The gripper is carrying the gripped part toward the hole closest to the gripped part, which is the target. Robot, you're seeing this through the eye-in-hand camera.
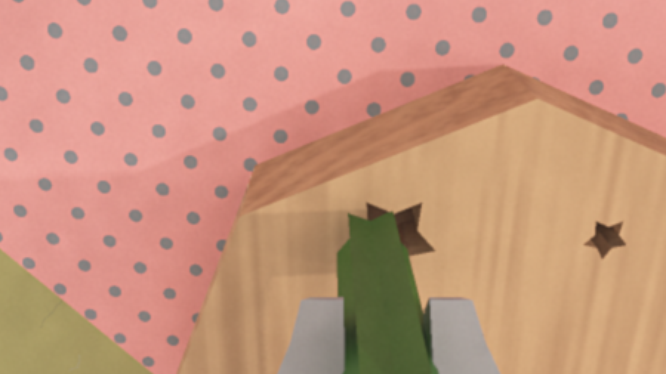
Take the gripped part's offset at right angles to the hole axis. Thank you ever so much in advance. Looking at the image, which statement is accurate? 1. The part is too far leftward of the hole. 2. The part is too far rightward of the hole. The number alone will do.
1

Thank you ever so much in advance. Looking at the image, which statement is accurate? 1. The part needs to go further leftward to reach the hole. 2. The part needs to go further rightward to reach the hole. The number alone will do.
2

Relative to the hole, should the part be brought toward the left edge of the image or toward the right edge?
It should be brought toward the right edge.

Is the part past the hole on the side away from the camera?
No

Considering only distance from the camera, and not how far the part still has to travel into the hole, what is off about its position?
It is too close to the camera

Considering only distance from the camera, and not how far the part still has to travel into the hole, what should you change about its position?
Move it farther from the camera

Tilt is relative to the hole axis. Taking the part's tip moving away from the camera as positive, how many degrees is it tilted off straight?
2°

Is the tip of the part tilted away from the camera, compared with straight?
Yes

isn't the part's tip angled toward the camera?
no

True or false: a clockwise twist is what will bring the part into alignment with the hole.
True

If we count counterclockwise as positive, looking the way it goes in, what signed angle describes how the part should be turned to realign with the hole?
-4°

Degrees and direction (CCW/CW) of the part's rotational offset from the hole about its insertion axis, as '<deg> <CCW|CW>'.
4 CCW
